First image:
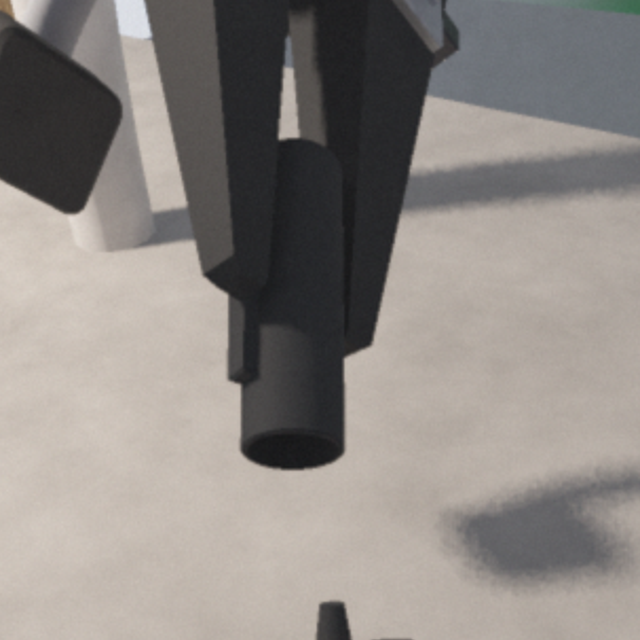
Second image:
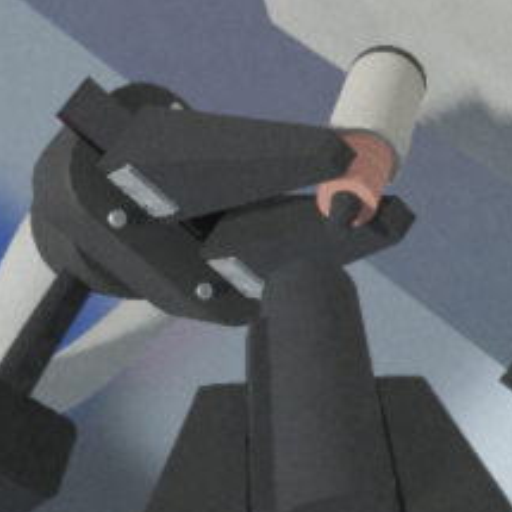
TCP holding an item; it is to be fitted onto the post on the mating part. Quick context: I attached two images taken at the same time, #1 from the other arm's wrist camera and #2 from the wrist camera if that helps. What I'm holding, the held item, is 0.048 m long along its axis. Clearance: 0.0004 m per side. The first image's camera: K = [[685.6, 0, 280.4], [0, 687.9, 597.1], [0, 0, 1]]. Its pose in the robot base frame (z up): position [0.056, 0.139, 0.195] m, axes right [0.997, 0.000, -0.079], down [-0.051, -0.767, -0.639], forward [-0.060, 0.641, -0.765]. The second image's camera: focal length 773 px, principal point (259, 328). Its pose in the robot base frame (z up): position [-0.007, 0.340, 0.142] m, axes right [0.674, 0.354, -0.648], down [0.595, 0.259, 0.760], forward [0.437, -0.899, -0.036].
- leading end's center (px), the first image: (292, 452)
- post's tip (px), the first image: (331, 603)
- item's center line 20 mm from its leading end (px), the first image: (292, 334)
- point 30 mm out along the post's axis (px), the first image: (322, 402)
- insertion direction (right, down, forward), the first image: [0.06, 0.98, 0.20]
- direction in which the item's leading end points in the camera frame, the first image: [0.00, 0.98, -0.18]
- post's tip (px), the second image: (336, 233)
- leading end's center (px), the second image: (308, 298)
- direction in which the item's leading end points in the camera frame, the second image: [-0.02, -0.63, 0.78]
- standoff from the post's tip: 23.3 mm
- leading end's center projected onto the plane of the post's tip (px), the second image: (339, 207)
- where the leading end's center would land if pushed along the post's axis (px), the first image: (301, 598)

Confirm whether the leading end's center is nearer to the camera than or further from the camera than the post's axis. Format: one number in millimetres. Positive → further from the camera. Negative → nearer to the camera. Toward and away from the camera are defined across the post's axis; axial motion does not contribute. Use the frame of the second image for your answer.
-6.9

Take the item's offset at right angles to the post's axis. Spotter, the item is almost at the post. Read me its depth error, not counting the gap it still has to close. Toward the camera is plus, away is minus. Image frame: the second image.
+6.9 mm

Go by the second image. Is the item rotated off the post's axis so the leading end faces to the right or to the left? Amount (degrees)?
15 degrees left

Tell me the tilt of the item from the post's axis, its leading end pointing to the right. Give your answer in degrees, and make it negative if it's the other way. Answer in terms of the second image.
-15

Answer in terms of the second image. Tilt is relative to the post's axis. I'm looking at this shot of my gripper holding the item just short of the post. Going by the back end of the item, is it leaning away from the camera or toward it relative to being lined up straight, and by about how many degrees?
Toward the camera, 16°

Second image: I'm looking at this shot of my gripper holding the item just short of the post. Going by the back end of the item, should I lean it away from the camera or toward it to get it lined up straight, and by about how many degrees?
Away from the camera, 16°
